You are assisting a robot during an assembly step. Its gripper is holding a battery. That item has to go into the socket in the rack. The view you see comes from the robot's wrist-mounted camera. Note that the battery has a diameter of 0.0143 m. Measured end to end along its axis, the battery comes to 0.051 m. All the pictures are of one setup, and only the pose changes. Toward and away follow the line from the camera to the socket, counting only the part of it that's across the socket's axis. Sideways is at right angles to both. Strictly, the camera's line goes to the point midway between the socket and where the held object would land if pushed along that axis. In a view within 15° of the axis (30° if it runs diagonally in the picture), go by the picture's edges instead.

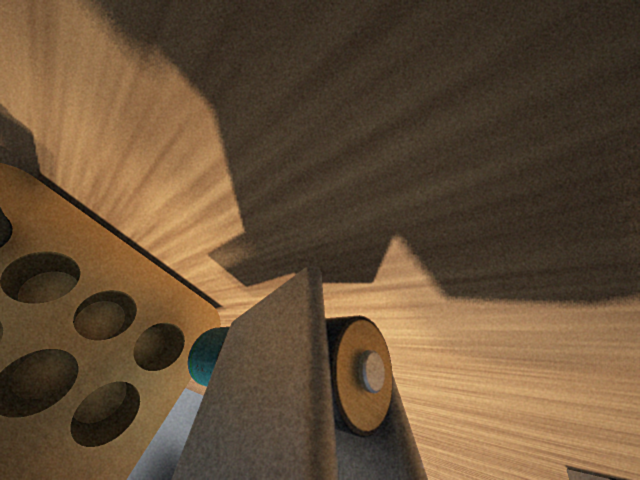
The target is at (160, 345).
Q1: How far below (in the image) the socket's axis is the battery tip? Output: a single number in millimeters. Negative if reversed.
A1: 2.3

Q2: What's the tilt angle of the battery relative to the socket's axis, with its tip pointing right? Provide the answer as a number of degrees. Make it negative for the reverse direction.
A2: -1

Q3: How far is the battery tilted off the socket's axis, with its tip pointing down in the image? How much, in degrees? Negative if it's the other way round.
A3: -1
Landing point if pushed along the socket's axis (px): (183, 352)
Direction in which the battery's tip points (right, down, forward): [-0.69, 0.31, 0.65]

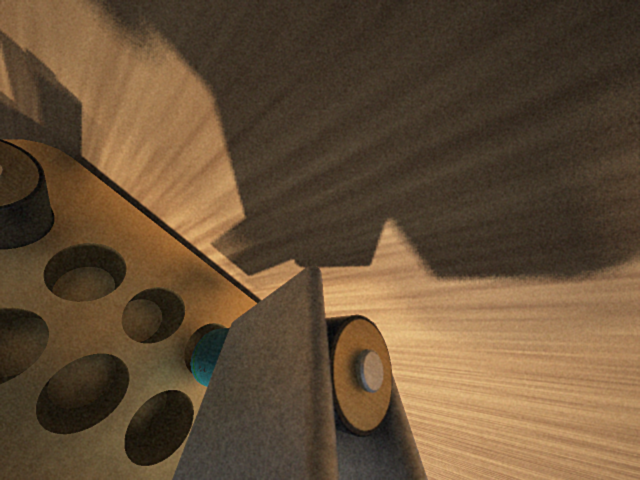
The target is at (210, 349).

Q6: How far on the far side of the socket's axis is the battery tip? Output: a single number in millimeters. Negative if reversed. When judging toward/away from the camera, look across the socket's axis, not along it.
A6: -0.8

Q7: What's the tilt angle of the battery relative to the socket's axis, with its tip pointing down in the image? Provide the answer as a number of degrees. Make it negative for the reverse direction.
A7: 0

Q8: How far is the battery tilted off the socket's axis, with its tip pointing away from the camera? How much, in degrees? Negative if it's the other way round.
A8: 0
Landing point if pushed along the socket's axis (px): (206, 355)
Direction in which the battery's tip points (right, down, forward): [-0.68, 0.32, 0.66]
